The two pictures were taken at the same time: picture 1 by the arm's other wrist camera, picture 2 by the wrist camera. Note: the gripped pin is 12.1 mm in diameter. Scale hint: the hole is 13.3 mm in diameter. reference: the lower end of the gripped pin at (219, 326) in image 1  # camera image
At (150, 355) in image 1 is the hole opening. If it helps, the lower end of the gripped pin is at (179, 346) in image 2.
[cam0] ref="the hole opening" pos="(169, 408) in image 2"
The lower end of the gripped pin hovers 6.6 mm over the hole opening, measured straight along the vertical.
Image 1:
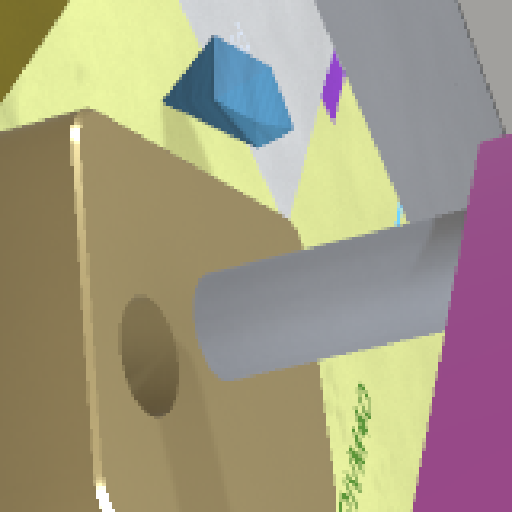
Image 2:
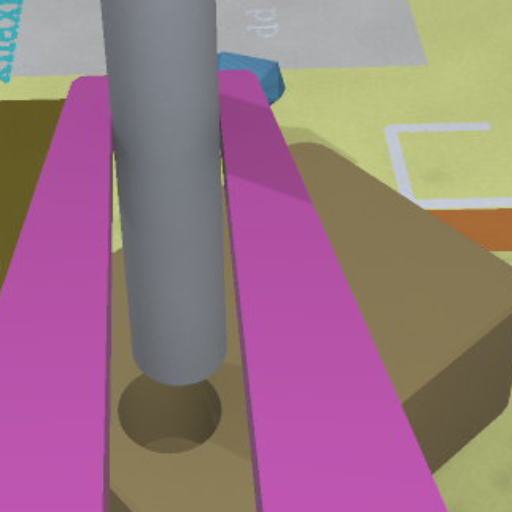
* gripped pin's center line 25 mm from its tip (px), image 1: (430, 275)
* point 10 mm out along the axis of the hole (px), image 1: (234, 335)
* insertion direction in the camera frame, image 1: [-0.95, 0.26, 0.17]
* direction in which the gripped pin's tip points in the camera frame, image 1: [-0.95, 0.26, 0.20]
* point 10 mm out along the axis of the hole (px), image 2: (167, 354)
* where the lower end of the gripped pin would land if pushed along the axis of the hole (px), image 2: (180, 381)
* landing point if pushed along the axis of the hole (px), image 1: (165, 339)

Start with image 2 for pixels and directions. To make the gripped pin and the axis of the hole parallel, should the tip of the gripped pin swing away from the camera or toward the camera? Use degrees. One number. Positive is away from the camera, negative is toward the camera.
-1

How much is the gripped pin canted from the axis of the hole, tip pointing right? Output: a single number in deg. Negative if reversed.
+1

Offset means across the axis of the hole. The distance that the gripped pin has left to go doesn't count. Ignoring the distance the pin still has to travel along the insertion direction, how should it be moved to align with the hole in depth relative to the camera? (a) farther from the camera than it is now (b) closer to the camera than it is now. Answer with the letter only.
b

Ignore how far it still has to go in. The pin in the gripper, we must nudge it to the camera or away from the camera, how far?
To the camera, 4.2 mm.
